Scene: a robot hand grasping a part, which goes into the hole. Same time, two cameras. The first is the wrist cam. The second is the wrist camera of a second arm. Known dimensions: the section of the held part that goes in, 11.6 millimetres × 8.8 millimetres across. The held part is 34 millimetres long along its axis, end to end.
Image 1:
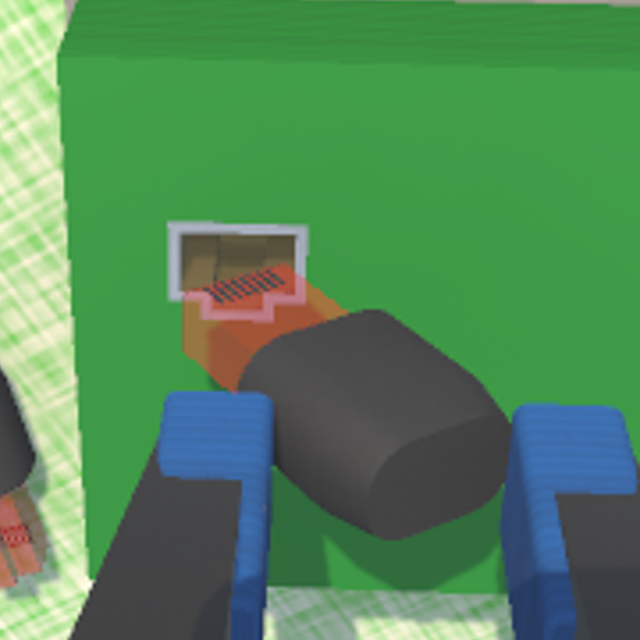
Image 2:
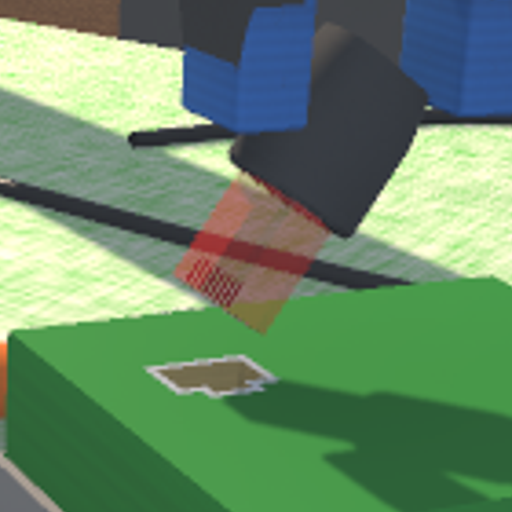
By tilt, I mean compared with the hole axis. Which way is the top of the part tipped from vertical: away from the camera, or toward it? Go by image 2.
away
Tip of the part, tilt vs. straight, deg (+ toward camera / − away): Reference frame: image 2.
20°
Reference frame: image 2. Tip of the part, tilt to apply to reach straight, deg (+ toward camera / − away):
-20°
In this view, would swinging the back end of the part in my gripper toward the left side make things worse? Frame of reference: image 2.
No
